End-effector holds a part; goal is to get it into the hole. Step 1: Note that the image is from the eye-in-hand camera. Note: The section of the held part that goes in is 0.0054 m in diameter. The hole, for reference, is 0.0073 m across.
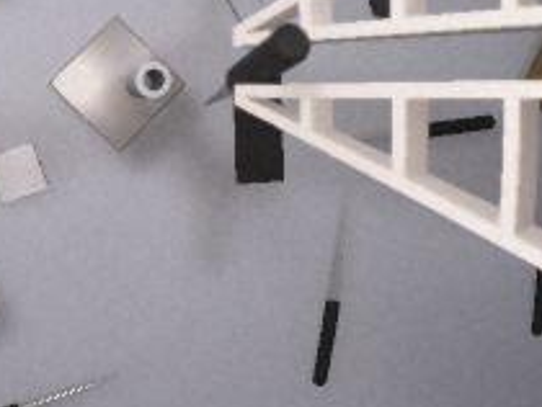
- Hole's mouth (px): (153, 79)
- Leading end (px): (206, 104)
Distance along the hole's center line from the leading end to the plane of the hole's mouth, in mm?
Hard to tell from nearly end-on: about 0 to 20 mm. A side view would help.
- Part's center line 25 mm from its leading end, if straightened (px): (220, 105)
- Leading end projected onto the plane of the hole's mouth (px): (205, 104)
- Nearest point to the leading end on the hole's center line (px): (154, 79)
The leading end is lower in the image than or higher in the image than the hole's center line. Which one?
Lower
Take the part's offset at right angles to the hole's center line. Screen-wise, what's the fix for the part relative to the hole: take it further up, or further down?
Take it further up on the screen.
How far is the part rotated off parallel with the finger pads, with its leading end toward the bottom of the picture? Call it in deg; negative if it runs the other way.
7
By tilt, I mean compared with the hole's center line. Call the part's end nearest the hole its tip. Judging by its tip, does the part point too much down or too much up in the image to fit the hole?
down
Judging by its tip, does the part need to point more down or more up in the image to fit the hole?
up
